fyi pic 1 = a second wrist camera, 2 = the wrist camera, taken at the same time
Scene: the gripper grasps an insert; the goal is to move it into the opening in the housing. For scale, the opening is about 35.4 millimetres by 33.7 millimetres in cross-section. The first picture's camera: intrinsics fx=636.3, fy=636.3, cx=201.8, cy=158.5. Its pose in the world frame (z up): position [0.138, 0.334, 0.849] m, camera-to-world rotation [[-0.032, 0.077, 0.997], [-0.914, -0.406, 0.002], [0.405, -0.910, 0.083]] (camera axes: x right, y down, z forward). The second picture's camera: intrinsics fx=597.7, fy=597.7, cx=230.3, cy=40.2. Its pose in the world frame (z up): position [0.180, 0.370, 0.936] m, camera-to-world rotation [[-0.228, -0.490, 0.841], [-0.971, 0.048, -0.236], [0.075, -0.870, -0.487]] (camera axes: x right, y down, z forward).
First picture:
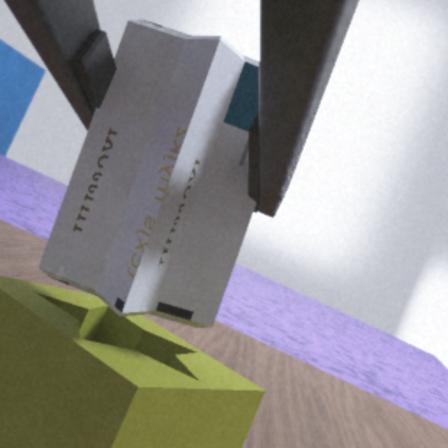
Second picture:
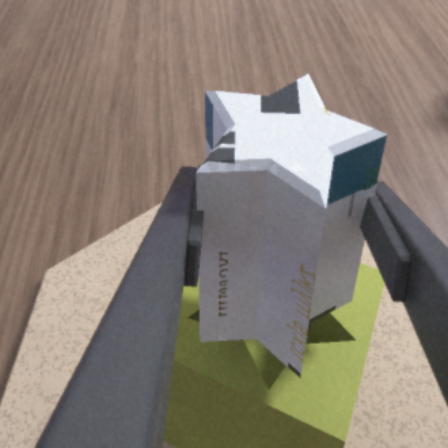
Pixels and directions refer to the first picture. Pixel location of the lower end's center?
(125, 297)
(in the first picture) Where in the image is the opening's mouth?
(124, 332)
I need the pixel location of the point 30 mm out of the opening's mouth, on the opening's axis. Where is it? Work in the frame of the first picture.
(190, 184)
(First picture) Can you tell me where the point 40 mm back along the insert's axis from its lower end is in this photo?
(200, 89)
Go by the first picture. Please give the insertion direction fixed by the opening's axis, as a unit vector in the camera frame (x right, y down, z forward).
[-0.41, 0.91, -0.08]
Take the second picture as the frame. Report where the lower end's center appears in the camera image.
(269, 301)
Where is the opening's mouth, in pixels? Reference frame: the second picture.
(272, 305)
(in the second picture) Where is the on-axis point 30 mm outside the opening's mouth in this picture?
(289, 202)
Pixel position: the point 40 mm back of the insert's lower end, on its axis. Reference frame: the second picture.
(281, 159)
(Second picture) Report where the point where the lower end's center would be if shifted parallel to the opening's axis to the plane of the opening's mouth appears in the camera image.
(266, 321)
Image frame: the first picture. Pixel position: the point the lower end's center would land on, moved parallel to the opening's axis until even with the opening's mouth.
(110, 330)
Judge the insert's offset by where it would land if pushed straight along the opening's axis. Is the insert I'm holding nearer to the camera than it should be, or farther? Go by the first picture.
It's nearer than it should be.
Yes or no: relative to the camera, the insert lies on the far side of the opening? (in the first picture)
No
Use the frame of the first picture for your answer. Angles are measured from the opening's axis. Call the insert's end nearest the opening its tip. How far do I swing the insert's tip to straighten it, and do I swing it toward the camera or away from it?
3°, toward the camera
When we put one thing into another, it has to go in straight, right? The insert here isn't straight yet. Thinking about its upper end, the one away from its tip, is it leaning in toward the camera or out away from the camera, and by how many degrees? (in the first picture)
In toward the camera, 3 degrees.
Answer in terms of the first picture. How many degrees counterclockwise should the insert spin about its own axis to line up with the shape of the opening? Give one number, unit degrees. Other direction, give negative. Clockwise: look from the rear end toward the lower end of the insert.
-22
